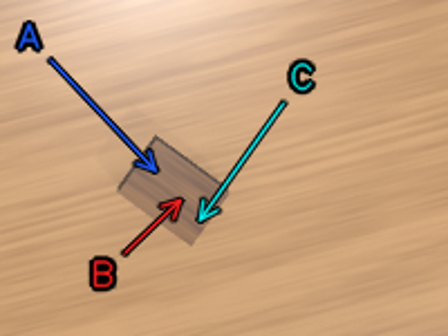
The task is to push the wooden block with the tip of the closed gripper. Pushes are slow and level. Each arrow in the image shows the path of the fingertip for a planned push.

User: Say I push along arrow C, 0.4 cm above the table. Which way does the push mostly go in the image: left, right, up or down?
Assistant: down

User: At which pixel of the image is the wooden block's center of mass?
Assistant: [172, 189]

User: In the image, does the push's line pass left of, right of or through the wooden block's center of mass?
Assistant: Right of it

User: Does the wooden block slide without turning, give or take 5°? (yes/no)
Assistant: no
